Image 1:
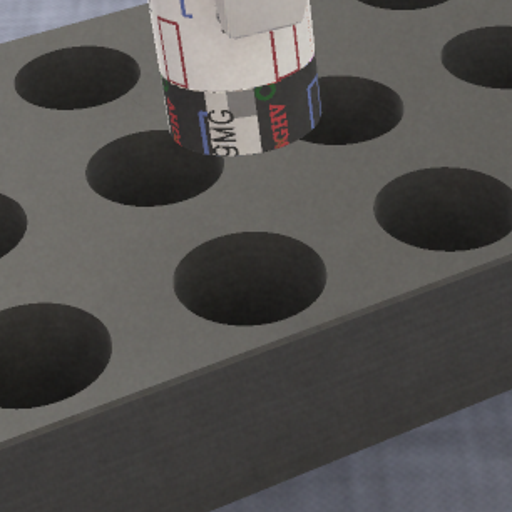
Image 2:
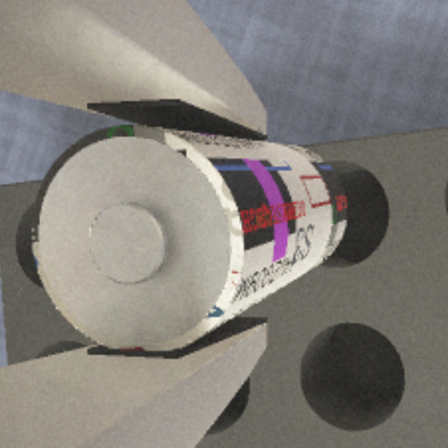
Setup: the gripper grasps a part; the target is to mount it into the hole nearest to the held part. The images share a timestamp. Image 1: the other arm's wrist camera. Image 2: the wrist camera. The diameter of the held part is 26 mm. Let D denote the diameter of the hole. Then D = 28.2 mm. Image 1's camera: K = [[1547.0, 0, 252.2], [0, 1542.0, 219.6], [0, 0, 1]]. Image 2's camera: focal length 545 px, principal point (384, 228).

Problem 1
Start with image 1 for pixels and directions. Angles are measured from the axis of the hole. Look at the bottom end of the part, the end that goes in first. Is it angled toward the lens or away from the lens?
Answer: toward

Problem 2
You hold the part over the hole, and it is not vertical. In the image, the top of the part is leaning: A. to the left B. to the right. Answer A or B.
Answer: A

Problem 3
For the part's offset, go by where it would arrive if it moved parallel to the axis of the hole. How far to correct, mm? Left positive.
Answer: 1.0 mm
